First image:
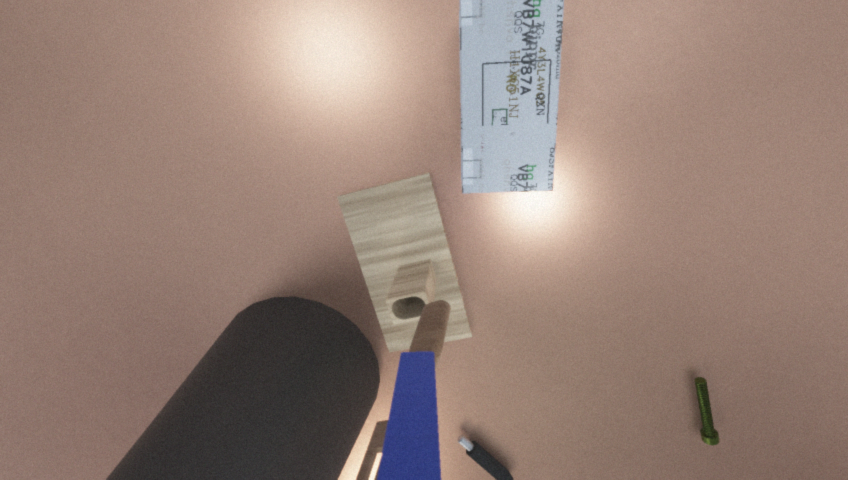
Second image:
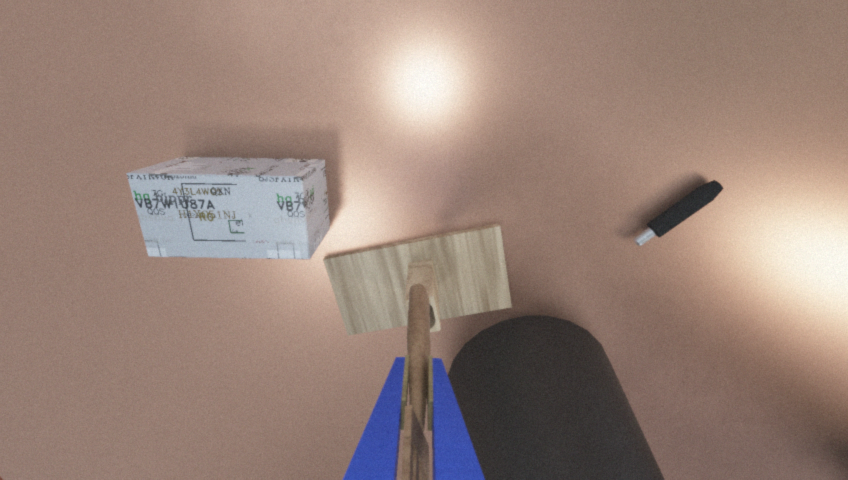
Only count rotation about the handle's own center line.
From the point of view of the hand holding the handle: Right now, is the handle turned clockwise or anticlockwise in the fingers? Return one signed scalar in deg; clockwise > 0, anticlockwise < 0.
-17
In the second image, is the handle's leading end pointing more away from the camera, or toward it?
Away
